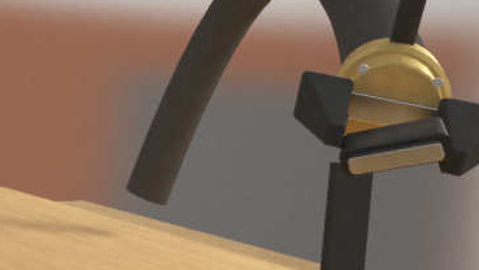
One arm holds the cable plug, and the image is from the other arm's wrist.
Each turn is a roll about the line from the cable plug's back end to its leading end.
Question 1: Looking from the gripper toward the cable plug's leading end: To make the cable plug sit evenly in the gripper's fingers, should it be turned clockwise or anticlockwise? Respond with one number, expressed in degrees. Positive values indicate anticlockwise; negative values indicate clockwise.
27

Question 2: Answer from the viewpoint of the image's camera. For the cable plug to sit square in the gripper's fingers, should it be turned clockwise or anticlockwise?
Clockwise

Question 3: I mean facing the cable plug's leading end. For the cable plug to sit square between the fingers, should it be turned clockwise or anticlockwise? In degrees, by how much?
27 degrees clockwise
